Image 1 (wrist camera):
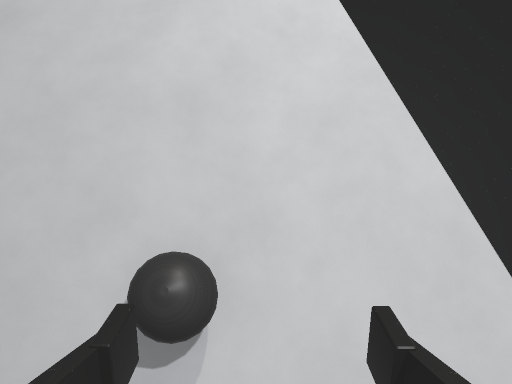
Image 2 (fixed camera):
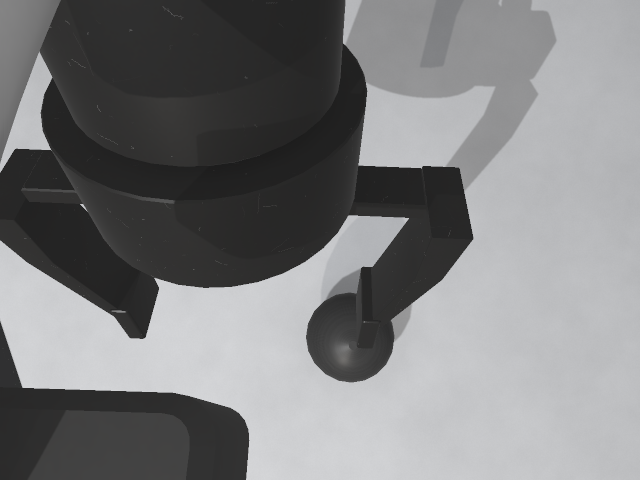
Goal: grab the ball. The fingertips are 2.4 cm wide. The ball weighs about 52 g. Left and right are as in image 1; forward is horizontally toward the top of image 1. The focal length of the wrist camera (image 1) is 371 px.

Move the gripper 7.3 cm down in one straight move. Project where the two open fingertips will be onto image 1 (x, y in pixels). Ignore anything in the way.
(173, 333) and (332, 334)

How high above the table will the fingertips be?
3.5 cm

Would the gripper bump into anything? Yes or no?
Yes

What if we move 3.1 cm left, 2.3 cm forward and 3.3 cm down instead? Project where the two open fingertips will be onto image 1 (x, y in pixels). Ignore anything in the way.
(99, 283) and (283, 284)

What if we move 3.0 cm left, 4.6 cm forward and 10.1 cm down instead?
(144, 263) and (277, 264)
